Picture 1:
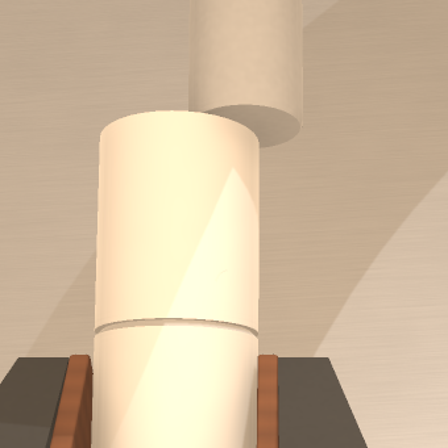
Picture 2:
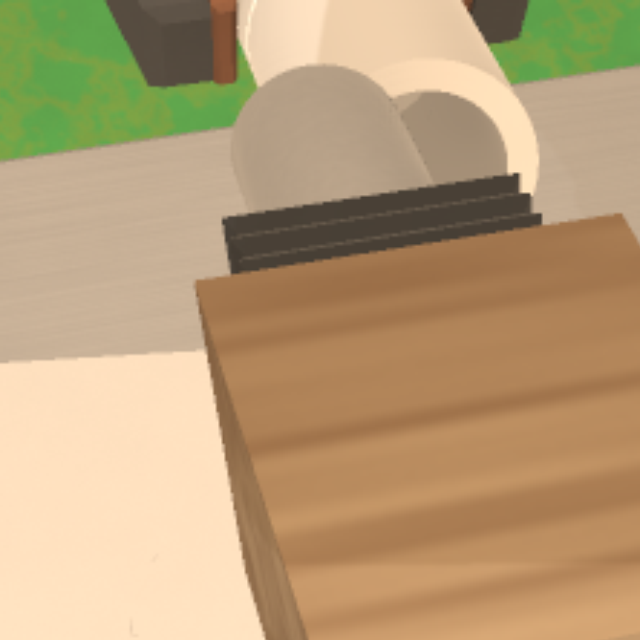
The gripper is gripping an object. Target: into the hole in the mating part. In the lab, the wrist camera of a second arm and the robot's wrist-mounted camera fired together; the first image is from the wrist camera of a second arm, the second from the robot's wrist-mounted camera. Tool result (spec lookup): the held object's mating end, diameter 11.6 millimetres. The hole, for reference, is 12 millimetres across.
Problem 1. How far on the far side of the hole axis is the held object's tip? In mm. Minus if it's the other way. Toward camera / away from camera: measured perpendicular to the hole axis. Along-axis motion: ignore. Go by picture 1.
-4

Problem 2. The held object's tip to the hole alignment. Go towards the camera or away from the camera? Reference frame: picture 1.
away

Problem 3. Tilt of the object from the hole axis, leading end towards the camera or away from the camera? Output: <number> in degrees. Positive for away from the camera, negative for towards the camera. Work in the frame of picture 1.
-1

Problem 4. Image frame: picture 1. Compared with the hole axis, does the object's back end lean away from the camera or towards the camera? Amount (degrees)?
away, 1°

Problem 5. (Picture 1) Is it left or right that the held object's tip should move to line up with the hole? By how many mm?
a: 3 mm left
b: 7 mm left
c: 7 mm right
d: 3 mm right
b

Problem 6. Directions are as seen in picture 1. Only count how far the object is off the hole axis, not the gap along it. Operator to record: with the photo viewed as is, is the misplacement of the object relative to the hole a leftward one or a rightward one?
Rightward
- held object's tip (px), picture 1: (245, 128)
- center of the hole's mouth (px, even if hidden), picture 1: (180, 143)
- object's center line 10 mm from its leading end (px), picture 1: (245, 35)
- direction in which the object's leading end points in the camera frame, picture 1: [0.00, 0.99, -0.16]
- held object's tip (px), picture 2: (317, 143)
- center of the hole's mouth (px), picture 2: (422, 174)
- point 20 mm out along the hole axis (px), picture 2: (499, 331)
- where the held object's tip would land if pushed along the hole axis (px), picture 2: (316, 141)
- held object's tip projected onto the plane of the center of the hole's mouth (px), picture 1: (245, 130)

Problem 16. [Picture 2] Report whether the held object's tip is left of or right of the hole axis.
left

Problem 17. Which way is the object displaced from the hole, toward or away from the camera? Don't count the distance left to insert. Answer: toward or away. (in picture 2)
toward
